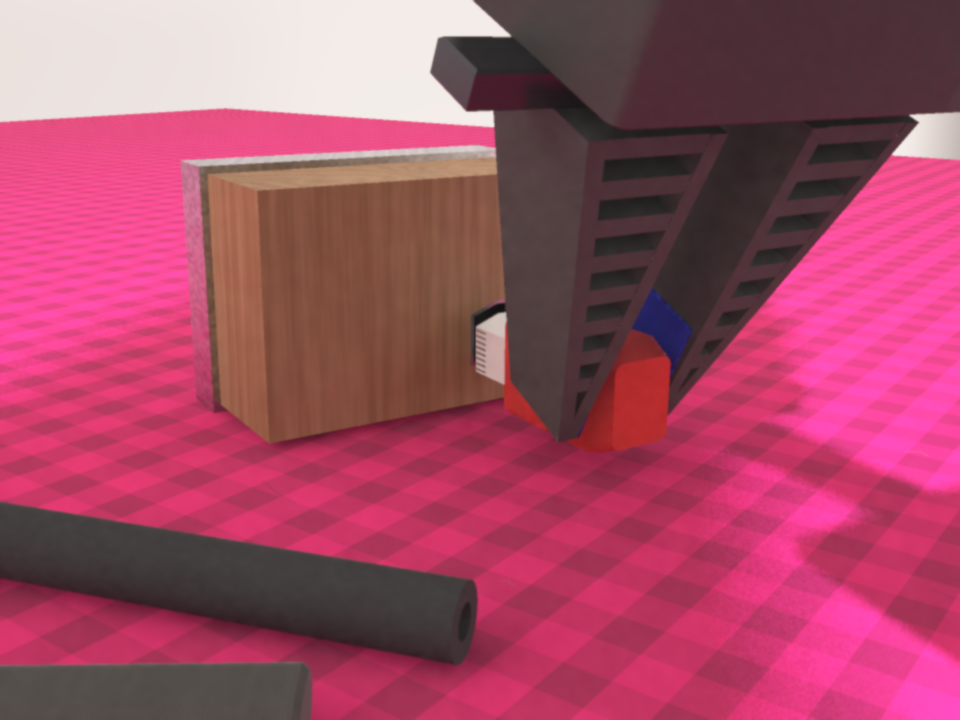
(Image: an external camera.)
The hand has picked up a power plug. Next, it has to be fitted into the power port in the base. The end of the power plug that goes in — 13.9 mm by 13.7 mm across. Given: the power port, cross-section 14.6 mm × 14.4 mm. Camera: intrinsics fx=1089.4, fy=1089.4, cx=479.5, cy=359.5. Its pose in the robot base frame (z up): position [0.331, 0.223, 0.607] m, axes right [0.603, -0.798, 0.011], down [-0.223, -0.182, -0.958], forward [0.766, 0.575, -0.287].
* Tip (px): (502, 344)
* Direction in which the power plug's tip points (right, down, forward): [-0.54, -0.25, 0.81]
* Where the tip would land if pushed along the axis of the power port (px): (486, 337)
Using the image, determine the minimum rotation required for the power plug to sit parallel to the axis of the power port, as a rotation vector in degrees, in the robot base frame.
[0, 0, 0]
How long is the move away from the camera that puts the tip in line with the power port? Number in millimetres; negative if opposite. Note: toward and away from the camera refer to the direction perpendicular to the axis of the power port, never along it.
3
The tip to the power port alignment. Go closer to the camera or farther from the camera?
Farther
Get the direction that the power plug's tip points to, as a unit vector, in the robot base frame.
[0.35, 0.94, 0.00]
